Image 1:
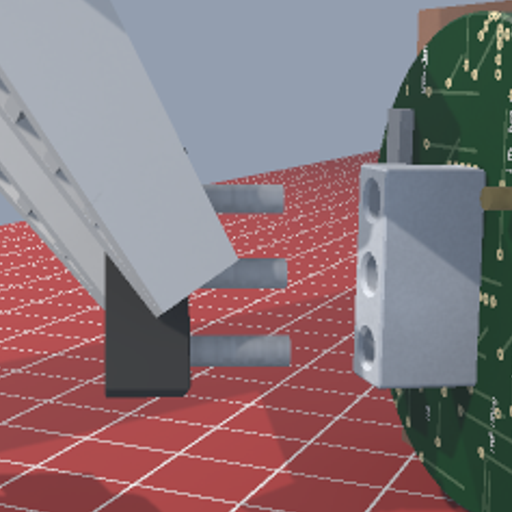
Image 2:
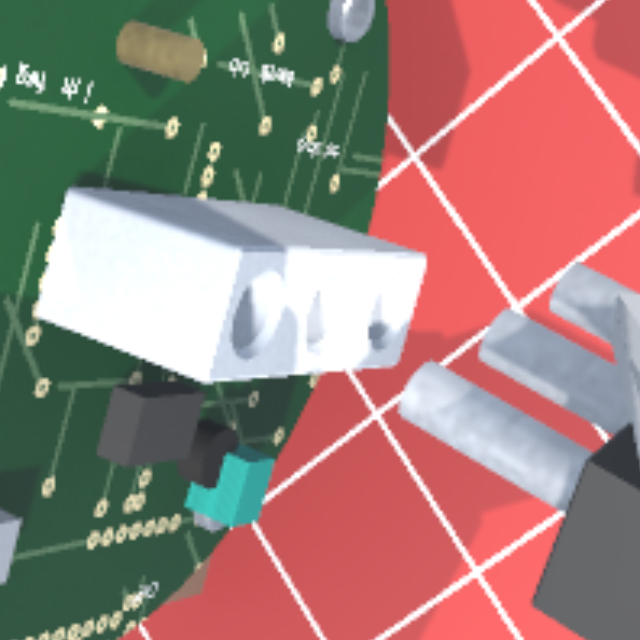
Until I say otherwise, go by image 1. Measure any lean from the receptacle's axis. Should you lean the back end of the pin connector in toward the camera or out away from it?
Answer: toward

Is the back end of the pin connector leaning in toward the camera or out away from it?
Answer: away

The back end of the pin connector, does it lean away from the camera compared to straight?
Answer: Yes

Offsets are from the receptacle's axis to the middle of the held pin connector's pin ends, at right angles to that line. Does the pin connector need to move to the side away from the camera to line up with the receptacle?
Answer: Yes

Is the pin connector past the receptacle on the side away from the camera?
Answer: No

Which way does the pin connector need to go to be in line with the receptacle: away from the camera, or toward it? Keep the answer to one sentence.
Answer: It needs to go away from the camera.
